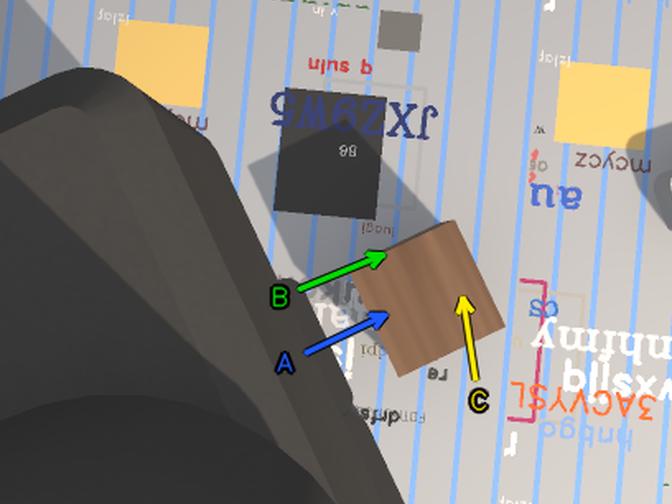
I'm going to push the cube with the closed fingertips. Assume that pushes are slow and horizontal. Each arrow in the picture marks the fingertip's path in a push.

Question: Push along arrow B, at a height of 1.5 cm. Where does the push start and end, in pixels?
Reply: From [299, 288] to [382, 255]

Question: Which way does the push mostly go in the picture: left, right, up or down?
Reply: right

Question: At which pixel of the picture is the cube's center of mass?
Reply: [420, 294]

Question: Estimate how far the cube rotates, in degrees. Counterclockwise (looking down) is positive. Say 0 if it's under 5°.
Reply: -30
